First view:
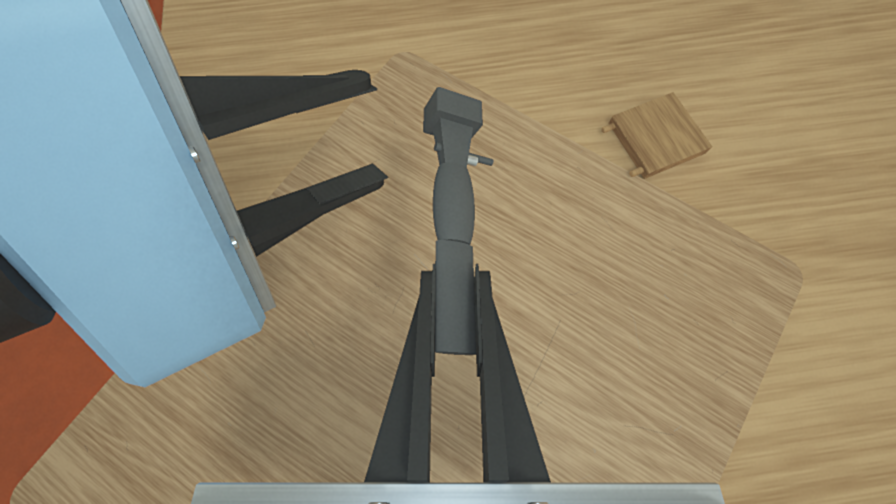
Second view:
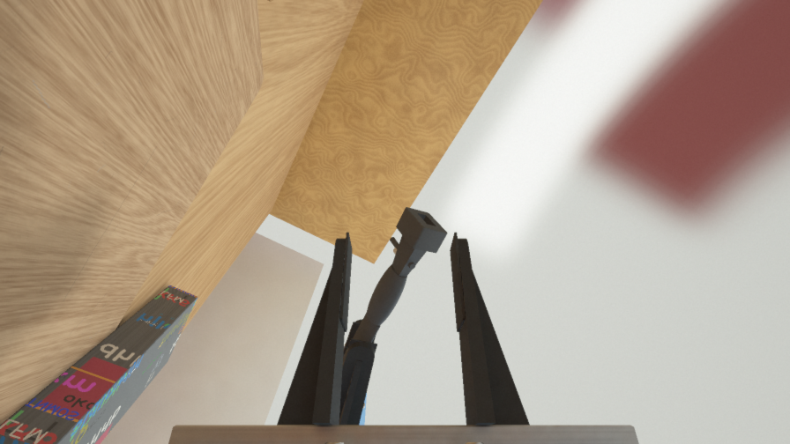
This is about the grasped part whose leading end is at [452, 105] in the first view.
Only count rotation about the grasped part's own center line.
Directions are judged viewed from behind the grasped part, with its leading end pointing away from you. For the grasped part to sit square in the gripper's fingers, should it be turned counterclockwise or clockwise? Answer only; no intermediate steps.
Counterclockwise
